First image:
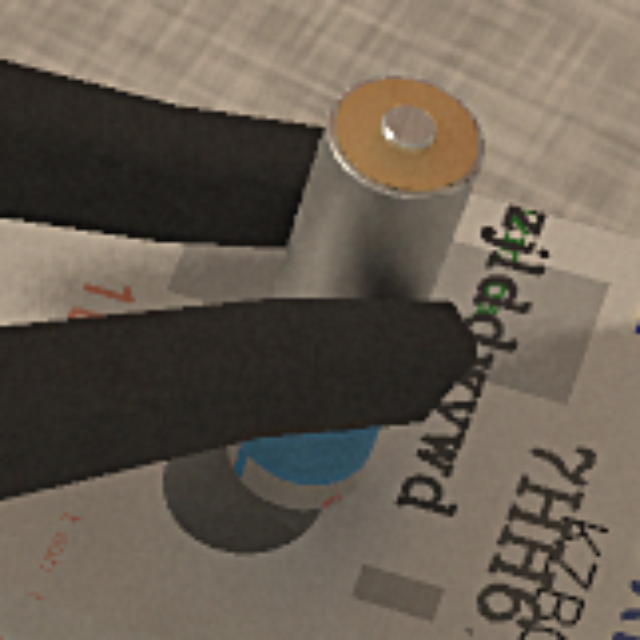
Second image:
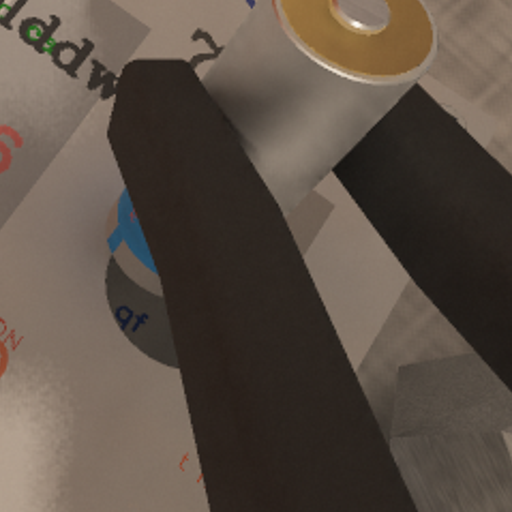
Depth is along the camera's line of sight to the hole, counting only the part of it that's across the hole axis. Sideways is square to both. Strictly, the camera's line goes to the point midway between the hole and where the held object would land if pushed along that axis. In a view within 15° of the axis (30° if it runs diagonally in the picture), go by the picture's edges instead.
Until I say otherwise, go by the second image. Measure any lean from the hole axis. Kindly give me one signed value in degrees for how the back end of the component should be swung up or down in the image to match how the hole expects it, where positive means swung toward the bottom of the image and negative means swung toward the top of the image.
+8°
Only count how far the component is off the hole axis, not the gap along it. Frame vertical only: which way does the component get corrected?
Toward the bottom
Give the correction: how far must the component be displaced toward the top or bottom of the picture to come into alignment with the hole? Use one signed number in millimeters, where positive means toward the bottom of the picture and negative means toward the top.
+5.4 mm
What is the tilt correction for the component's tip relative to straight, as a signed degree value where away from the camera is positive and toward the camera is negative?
+5°
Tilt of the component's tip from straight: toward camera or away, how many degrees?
Toward, 5°
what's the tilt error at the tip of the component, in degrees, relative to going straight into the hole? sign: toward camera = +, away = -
+5°
